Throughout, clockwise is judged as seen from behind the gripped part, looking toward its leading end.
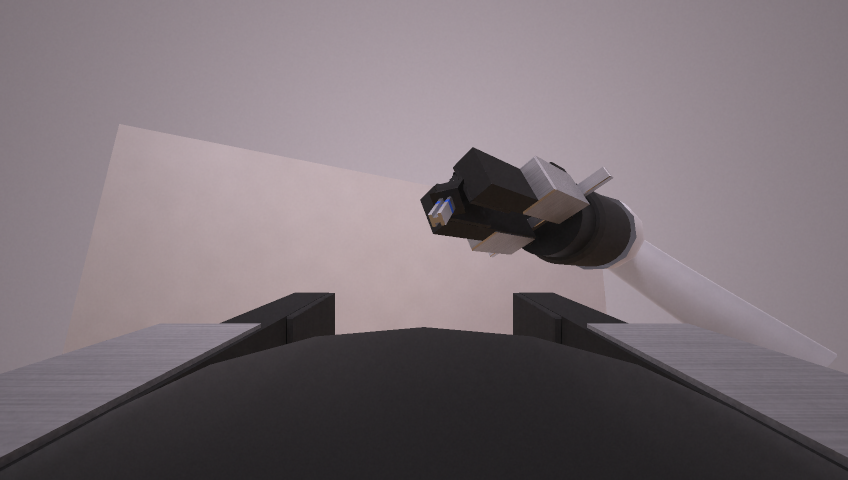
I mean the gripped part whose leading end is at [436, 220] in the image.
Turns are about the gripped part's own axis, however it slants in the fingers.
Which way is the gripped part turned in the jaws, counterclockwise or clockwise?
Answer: Counterclockwise
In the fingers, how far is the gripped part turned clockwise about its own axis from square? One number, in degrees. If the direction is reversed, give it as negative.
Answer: -29
